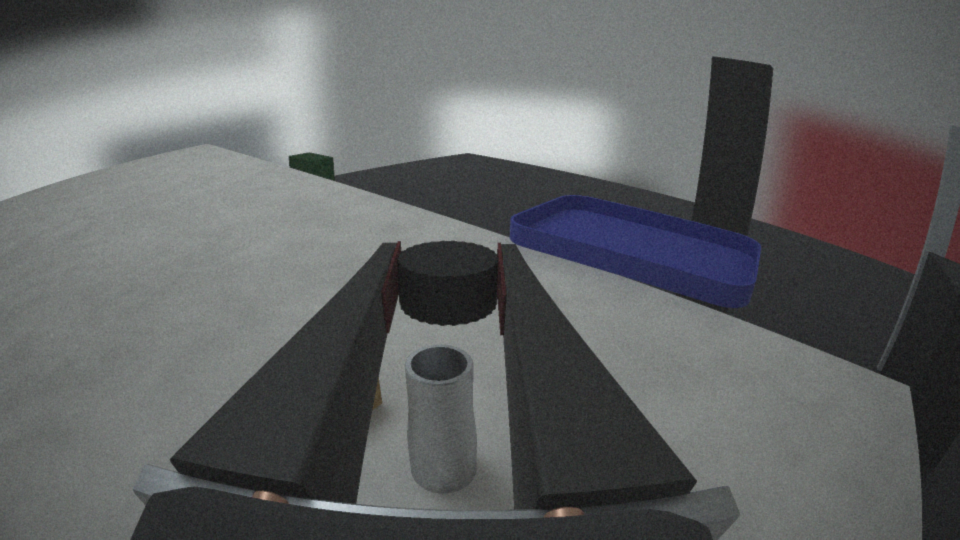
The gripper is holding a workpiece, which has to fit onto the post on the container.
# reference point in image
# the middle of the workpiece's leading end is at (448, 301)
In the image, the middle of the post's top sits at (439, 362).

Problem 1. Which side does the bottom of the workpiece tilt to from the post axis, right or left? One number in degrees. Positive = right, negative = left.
0
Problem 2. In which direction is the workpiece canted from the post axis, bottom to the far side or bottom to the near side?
near side
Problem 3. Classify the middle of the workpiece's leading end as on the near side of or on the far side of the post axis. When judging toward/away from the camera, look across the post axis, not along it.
near side
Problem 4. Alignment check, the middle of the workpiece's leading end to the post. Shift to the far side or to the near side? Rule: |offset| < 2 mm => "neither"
far side
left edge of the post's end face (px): (405, 363)
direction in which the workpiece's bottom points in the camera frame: [-0.03, 0.93, 0.38]
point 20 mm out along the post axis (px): (437, 311)
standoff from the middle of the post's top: 26.2 mm
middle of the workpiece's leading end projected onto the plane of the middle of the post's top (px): (449, 372)
